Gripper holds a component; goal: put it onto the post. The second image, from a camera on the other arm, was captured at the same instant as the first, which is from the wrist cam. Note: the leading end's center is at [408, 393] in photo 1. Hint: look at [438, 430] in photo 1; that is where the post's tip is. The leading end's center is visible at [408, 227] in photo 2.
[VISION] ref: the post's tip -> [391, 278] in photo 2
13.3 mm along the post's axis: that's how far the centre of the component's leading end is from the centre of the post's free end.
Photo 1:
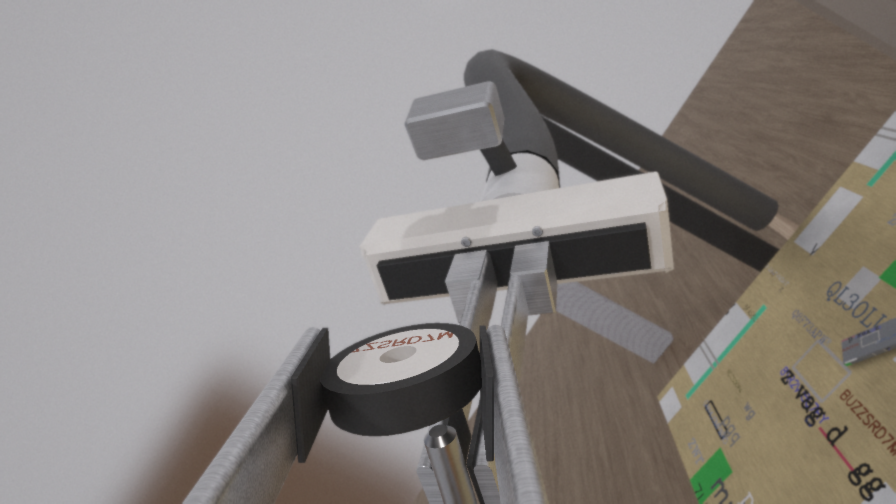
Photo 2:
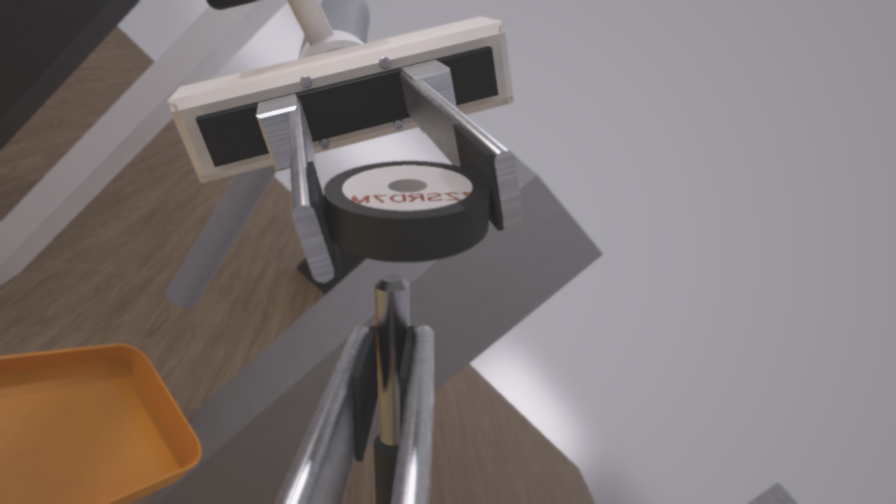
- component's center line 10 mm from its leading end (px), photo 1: [398, 357]
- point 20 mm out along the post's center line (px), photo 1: [418, 366]
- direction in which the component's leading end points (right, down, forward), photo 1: [0.21, 0.95, 0.21]
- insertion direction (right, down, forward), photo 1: [0.25, 0.91, 0.32]
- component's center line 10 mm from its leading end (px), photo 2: [407, 189]
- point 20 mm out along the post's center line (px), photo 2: [390, 202]
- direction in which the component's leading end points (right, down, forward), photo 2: [-0.01, 0.89, 0.45]
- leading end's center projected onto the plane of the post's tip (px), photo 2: [409, 276]
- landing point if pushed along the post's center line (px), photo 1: [421, 435]
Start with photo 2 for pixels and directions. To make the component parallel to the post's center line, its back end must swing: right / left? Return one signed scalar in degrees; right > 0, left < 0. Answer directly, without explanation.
1
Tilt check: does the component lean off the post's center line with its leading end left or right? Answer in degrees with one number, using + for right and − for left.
1
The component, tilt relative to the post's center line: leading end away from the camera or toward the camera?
away
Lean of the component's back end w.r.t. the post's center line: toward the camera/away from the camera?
toward
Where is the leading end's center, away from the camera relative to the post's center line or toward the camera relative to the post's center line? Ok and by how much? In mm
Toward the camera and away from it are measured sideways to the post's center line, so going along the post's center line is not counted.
away, 1 mm
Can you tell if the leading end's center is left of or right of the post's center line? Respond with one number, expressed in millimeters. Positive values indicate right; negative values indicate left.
4
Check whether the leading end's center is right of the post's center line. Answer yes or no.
yes
